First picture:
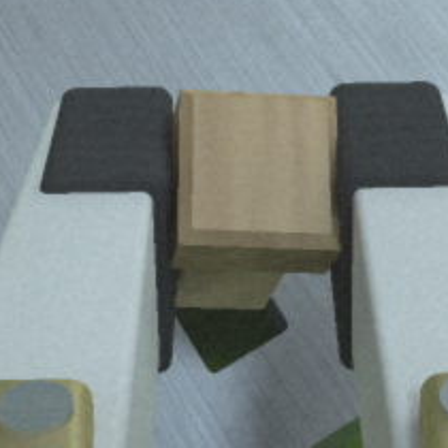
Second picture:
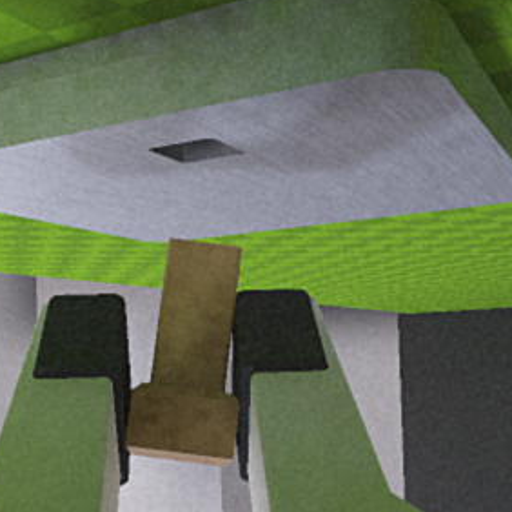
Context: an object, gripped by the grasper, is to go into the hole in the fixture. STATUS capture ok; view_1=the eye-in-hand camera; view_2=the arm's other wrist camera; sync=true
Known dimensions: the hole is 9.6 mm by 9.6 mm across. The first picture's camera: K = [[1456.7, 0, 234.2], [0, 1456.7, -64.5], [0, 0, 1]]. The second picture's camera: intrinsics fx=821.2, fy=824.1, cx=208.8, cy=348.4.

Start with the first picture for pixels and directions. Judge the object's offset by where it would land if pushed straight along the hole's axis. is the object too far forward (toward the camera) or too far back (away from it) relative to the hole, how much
too far back, 1 mm

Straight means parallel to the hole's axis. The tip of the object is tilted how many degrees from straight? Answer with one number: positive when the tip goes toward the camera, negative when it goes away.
-5.8°

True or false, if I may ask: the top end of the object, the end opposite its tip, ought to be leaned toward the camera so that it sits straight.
False

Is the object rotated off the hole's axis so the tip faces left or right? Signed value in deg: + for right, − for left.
-8.8

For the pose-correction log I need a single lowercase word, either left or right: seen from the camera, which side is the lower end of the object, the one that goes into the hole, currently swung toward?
left

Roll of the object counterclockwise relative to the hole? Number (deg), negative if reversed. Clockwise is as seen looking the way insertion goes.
-30.7

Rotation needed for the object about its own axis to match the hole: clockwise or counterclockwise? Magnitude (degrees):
counterclockwise, 30.7°
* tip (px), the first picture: (217,259)
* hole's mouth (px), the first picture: (227,312)
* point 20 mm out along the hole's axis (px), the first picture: (221,239)
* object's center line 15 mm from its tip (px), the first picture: (239,211)
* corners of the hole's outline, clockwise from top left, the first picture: (164,298), (242,252), (291,327), (211,376)
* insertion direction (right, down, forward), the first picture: [0.02, 0.55, 0.83]
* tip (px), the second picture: (204,250)
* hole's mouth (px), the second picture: (196,151)
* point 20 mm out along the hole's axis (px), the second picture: (202,305)
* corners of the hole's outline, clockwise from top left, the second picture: (145,149), (211,137), (246,153), (183,163)
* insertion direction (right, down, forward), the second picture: [-0.03, -1.00, 0.01]
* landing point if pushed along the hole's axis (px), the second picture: (201,152)
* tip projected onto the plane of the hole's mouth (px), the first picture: (221,305)

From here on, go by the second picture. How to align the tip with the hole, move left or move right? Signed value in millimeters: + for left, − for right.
+1

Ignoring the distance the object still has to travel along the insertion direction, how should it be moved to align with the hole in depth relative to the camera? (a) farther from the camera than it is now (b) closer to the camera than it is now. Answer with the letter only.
b

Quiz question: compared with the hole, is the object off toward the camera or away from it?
Away from it
